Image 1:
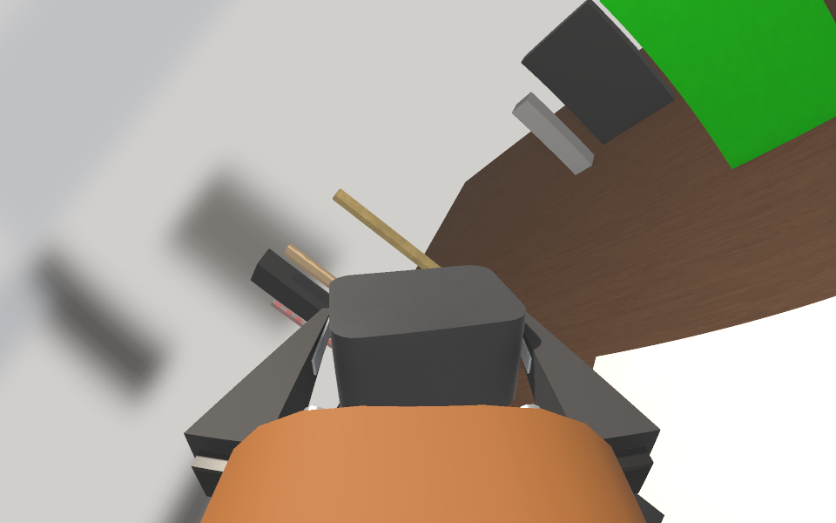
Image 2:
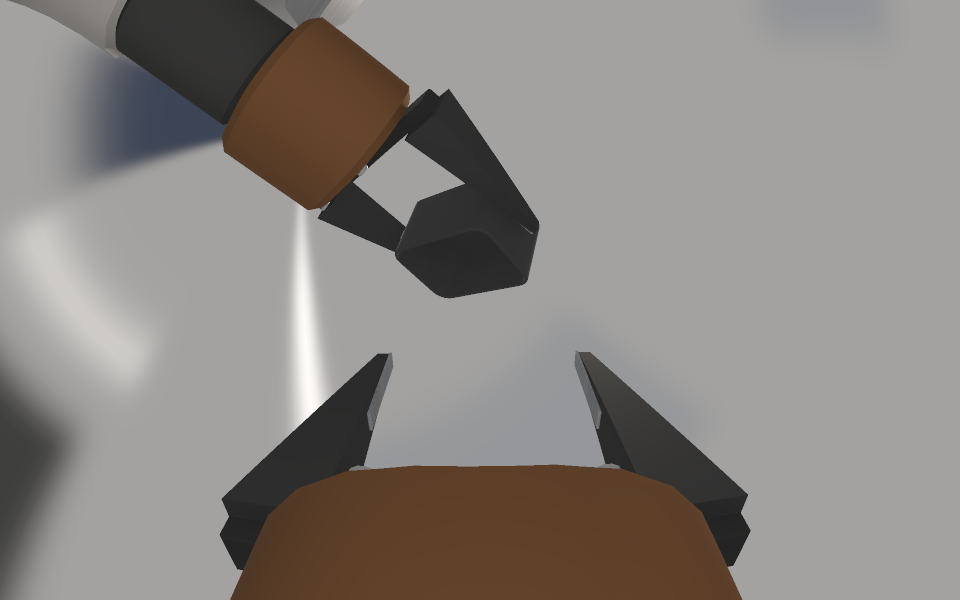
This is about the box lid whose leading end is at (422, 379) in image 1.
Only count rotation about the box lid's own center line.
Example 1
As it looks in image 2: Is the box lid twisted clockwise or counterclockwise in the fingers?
Clockwise
